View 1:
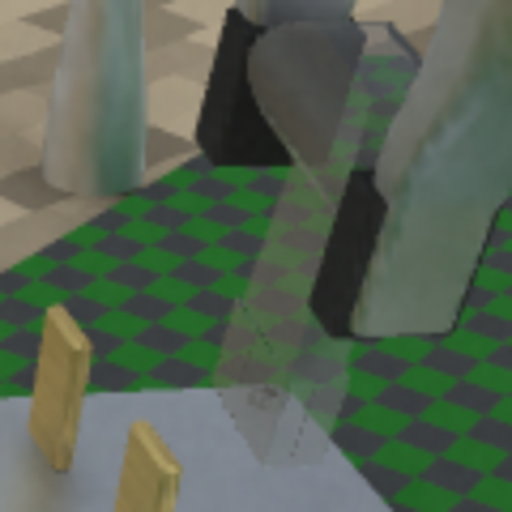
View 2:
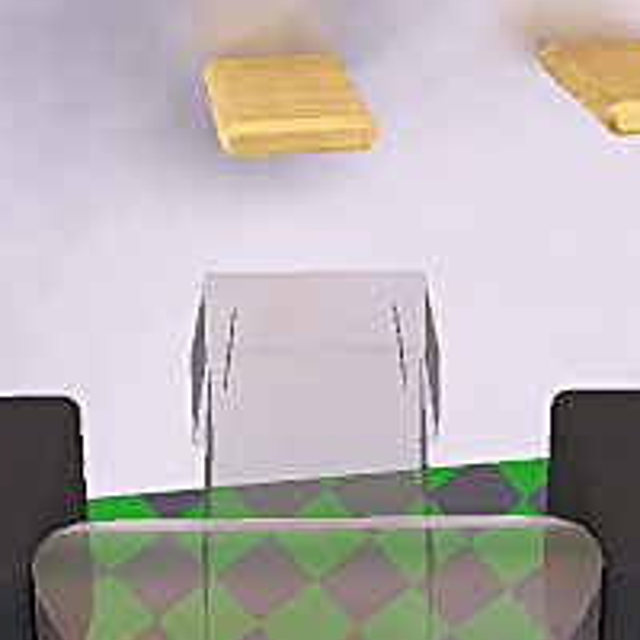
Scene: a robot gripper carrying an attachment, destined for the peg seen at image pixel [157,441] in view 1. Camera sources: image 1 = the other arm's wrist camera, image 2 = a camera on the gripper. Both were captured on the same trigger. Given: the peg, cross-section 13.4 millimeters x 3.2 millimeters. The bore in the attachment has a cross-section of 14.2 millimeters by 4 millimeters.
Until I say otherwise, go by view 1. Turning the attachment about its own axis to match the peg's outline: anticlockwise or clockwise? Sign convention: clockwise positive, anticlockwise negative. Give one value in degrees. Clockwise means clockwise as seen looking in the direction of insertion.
0

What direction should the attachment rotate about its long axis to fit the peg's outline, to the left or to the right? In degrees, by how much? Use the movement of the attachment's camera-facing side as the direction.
0 degrees

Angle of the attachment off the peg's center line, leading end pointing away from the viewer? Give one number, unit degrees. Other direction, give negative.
7

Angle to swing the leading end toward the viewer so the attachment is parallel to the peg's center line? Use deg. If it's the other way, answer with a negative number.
7

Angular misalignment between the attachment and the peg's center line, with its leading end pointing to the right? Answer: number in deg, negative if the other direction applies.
-4

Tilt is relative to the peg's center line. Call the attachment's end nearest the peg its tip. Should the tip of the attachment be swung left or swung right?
It should be swung right.

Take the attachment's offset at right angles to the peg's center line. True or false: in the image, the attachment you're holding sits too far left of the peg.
False

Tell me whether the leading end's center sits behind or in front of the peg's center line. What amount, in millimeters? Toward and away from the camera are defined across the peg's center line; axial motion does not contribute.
behind, 8.3 mm

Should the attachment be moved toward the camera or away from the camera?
toward the camera
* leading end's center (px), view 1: [264, 423]
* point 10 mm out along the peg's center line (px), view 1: [170, 374]
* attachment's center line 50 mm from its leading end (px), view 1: [372, 88]
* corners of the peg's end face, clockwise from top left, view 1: [135, 420], [146, 419], [179, 464], [168, 465]
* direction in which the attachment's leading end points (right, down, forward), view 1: [-0.14, 0.73, 0.66]
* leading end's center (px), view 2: [314, 316]
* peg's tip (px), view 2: [301, 139]
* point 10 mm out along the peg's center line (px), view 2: [318, 181]
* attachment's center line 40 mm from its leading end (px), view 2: [318, 616]
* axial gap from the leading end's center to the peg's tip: 1.4 mm
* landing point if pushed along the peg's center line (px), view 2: [312, 309]
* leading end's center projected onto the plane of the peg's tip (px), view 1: [262, 433]

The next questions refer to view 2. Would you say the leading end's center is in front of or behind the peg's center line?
behind

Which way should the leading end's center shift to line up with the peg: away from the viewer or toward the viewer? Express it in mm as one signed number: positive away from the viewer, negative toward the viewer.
-15.2
